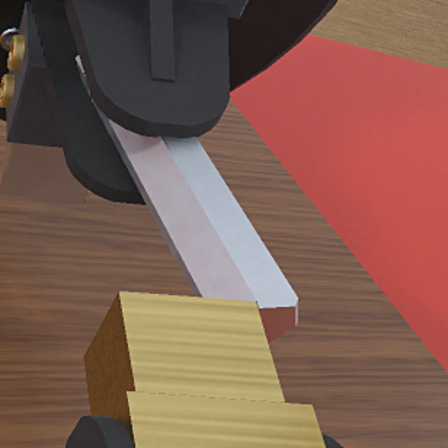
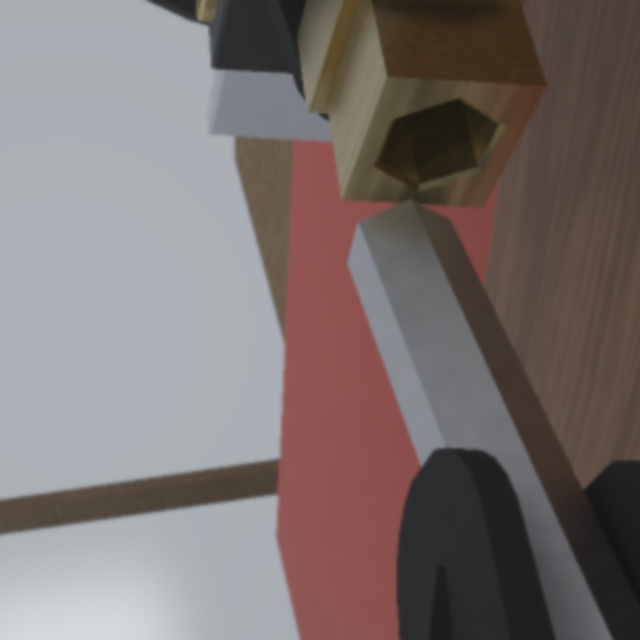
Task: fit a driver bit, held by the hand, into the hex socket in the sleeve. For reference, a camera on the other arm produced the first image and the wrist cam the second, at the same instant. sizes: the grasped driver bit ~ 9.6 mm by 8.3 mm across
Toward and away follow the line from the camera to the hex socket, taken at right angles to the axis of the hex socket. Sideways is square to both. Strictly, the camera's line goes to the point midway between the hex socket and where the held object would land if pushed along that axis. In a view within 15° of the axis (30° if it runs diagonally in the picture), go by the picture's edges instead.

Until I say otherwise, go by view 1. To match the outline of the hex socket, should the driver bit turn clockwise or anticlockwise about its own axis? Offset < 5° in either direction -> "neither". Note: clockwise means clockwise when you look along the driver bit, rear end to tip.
neither

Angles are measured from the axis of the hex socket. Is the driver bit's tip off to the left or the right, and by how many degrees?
The right, 11°

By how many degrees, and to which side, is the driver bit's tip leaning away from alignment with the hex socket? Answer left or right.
11 degrees, right

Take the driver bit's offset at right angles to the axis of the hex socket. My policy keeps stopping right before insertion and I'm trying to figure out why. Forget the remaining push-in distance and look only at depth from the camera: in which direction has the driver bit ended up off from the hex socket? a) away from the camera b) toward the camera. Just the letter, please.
a

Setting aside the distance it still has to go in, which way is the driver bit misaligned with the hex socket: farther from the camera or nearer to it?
Farther
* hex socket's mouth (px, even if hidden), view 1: [164, 330]
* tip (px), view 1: [261, 328]
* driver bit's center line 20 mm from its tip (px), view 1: [189, 203]
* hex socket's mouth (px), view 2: [438, 146]
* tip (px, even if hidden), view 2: [396, 237]
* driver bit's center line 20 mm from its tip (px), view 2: [465, 400]
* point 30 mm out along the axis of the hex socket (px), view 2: [511, 463]
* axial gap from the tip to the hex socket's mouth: 0.9 mm
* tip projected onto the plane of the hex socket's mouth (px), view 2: [395, 230]
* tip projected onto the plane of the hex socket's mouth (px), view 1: [263, 335]
